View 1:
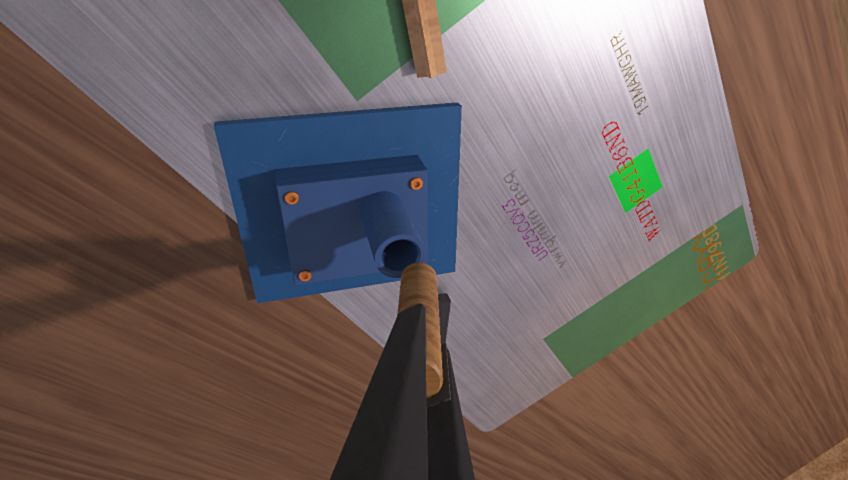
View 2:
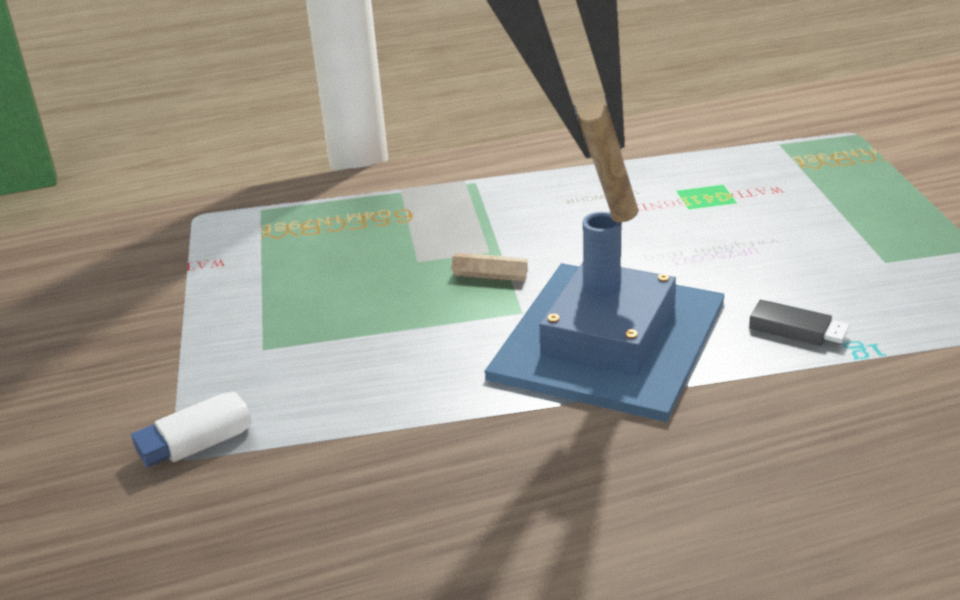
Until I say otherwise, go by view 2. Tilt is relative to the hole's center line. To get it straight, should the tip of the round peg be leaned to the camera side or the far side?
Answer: Lean it 11° to the camera side.

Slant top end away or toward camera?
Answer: away

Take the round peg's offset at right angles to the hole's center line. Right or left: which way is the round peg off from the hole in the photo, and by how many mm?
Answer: Right, 11.5 mm

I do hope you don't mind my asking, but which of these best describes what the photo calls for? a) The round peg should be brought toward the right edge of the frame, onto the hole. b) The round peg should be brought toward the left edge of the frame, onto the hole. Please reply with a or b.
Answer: b

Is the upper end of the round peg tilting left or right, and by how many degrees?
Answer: Left, 15 degrees

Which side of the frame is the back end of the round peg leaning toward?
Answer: Left

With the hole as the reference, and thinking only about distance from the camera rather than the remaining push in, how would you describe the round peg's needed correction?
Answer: Closer to the camera
